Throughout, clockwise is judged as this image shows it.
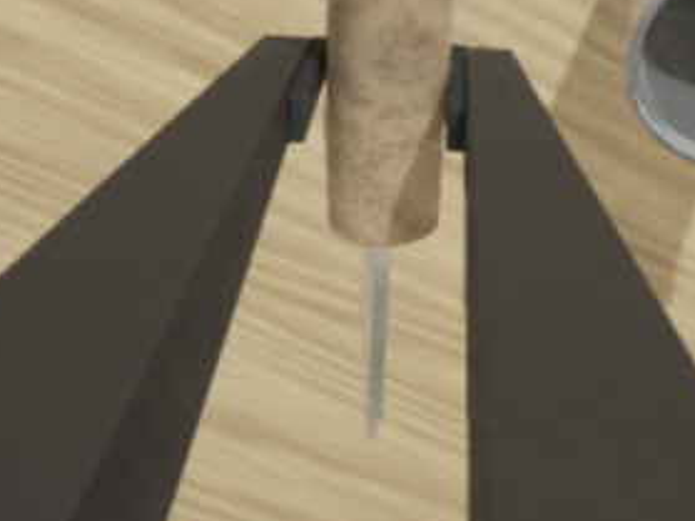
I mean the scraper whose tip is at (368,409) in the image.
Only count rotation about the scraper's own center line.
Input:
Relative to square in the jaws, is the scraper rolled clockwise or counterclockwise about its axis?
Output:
counterclockwise
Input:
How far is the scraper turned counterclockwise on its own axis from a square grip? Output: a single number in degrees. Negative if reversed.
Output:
7
